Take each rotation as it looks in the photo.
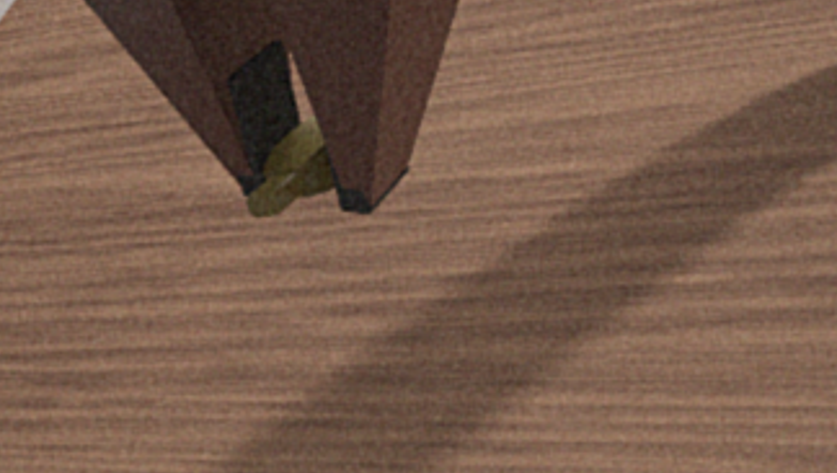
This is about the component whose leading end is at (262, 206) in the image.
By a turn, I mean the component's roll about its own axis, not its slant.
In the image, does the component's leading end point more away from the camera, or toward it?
toward
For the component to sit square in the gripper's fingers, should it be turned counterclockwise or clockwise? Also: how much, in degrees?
14° clockwise
